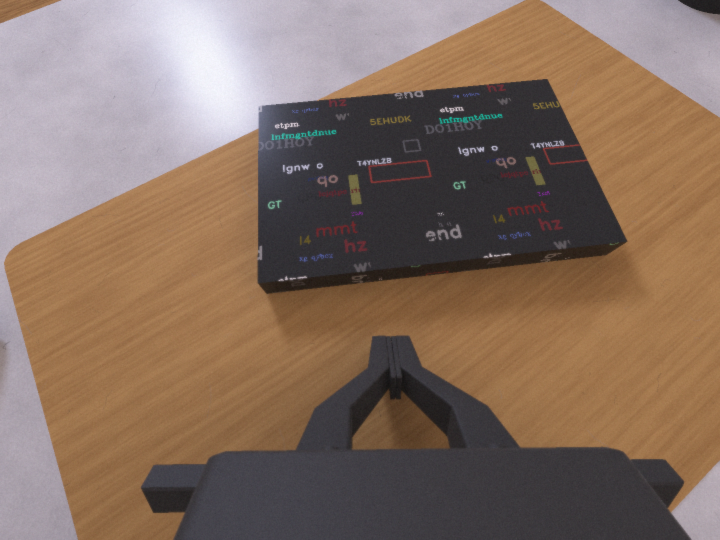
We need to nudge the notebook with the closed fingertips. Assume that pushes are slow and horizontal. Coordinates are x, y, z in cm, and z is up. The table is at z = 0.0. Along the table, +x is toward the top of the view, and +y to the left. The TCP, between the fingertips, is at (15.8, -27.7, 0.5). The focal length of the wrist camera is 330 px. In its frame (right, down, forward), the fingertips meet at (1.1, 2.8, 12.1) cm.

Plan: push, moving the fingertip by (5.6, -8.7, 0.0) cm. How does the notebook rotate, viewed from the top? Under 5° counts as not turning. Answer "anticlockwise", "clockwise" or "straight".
anticlockwise

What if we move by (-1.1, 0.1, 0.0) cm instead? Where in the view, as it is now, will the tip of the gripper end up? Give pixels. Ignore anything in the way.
(389, 378)
